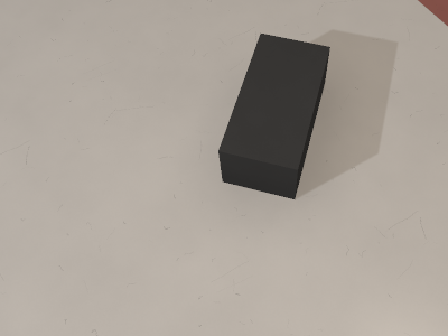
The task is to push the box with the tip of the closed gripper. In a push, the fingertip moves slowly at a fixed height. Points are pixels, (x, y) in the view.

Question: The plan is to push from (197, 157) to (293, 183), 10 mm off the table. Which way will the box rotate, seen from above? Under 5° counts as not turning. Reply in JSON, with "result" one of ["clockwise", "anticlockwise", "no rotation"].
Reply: {"result": "anticlockwise"}
